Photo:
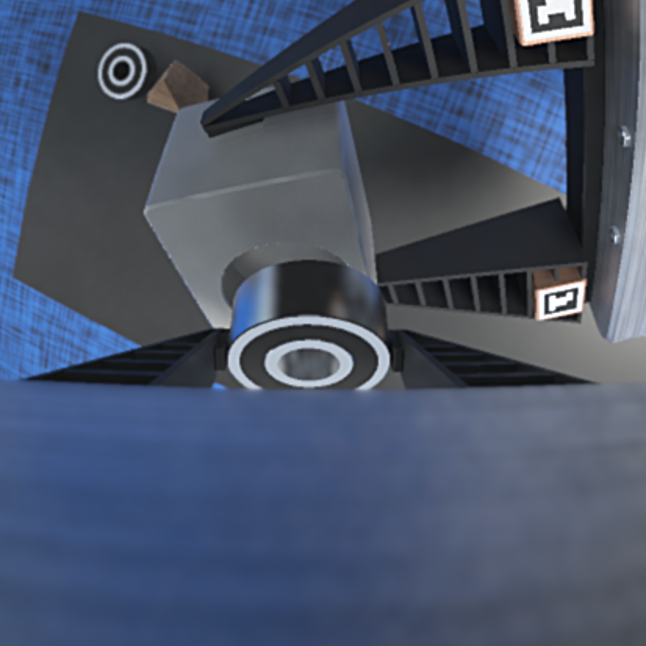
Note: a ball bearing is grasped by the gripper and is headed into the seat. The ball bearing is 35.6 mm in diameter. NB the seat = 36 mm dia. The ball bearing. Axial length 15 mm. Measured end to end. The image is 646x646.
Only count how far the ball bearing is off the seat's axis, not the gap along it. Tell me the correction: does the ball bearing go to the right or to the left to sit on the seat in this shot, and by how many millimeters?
To the left, 5.2 millimeters
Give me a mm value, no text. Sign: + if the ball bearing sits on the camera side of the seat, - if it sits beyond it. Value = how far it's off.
12.5
